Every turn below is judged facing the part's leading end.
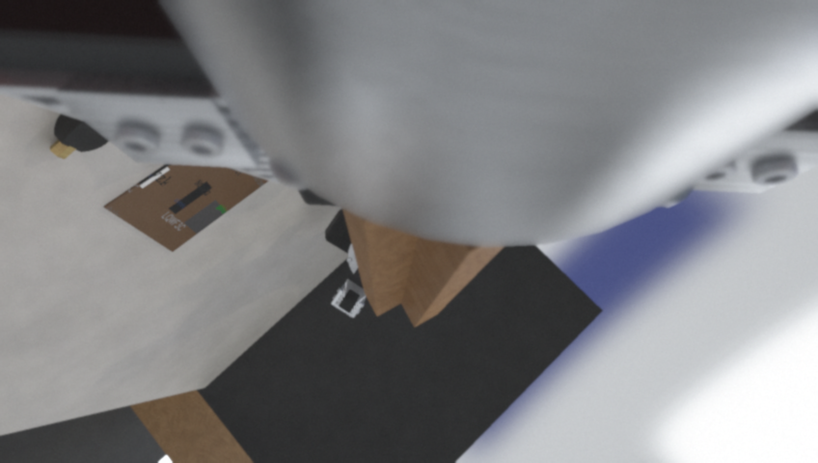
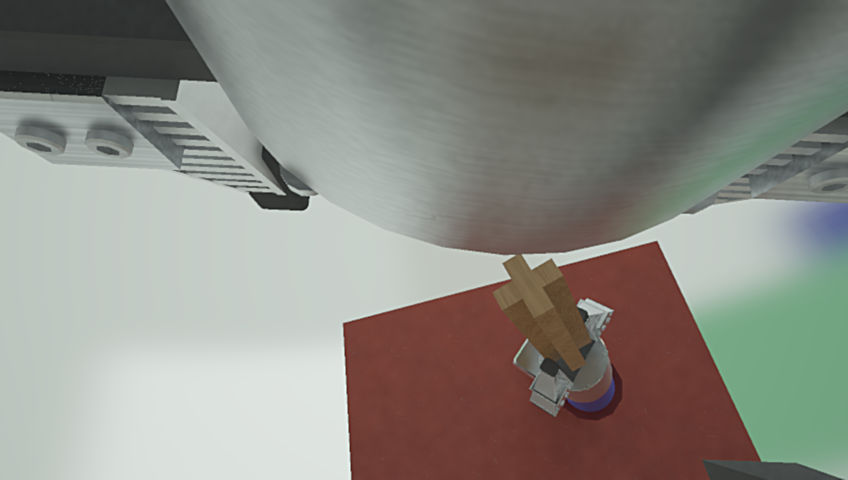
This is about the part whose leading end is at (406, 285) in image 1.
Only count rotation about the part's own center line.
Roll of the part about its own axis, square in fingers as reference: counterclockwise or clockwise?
Clockwise
